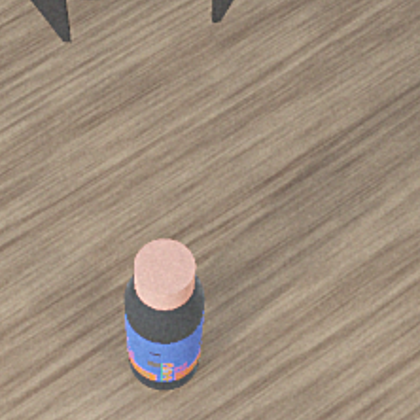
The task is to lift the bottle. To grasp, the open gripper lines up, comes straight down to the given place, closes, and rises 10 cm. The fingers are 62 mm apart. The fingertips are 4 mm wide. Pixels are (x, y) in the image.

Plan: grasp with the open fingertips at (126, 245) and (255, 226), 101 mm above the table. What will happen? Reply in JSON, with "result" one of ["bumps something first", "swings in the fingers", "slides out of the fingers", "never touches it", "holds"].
{"result": "never touches it"}
